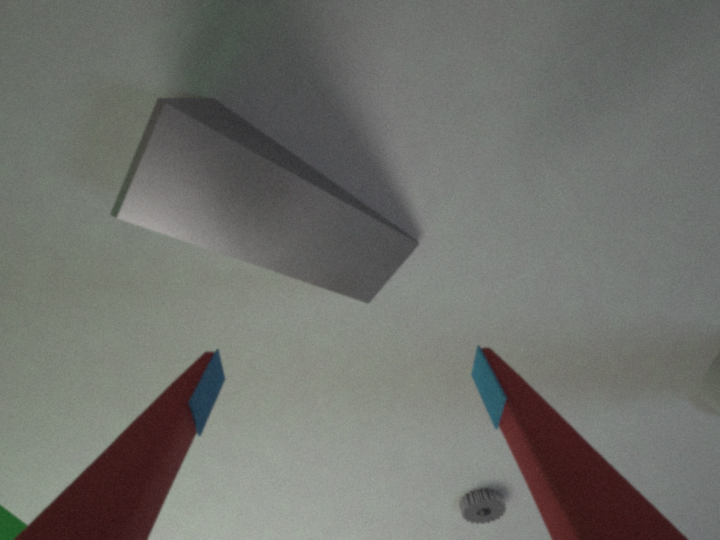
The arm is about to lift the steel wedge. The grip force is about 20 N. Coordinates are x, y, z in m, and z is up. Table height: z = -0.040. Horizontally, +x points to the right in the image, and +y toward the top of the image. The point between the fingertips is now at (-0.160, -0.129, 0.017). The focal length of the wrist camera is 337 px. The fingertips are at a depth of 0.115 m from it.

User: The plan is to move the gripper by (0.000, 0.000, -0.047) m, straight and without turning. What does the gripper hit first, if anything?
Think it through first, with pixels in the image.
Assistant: Path of the gripper's tip: (349, 362) to (349, 291)
Height above the table: 0.057 m to 0.010 m
Nothing is in the way.
Answer: Nothing

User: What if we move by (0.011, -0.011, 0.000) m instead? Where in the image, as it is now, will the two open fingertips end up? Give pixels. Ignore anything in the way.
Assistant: (259, 387) and (498, 383)

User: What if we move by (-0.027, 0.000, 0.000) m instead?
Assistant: (139, 366) and (394, 362)
